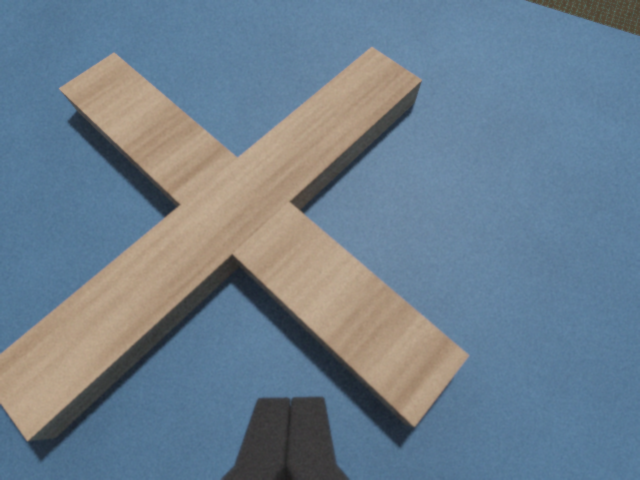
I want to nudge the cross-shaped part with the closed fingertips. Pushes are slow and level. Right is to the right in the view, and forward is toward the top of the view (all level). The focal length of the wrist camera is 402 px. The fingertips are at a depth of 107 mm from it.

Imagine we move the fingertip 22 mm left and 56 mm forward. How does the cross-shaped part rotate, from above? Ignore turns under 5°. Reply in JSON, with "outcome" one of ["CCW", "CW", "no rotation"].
{"outcome": "no rotation"}
